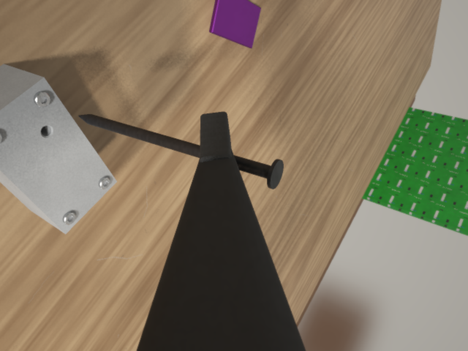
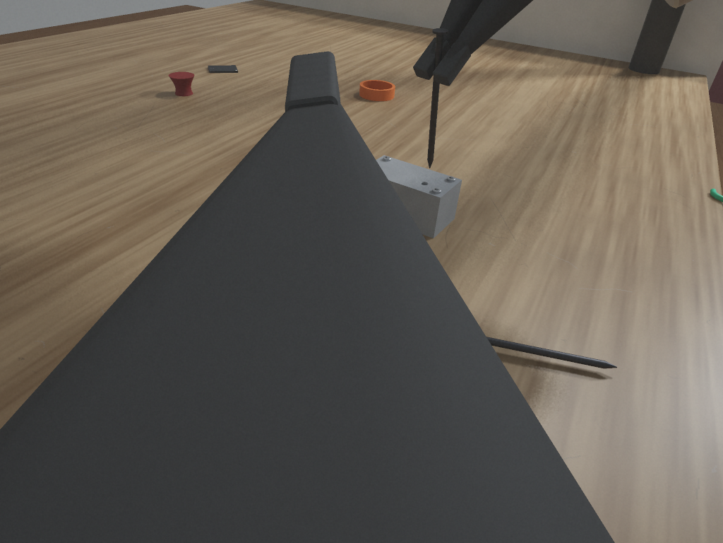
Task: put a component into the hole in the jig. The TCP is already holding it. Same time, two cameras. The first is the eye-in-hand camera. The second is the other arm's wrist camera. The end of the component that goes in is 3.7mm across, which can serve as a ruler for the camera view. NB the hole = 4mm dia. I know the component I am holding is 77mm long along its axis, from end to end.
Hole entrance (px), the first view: x=47, y=131
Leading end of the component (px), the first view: x=79, y=115
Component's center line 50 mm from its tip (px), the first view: x=193, y=149
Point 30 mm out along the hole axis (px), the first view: x=96, y=154
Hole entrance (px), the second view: x=424, y=183
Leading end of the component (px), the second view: x=429, y=168
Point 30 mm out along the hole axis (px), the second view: x=431, y=137
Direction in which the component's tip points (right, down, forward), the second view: [0.01, 0.78, 0.63]
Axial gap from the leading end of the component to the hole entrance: 14.9 mm
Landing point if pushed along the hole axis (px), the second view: x=426, y=190
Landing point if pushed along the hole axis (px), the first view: x=55, y=106
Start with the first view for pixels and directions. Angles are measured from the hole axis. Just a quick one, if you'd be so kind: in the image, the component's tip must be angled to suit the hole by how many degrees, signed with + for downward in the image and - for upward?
-4°
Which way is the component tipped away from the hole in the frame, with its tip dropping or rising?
dropping
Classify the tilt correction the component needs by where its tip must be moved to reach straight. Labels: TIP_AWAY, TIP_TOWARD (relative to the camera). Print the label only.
TIP_AWAY
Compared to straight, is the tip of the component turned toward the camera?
Yes
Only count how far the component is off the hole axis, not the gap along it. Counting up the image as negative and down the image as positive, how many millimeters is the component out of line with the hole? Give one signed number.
-9.8 mm
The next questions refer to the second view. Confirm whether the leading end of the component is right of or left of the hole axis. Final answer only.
Right
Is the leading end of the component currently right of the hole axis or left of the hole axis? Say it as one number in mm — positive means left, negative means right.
-1.8
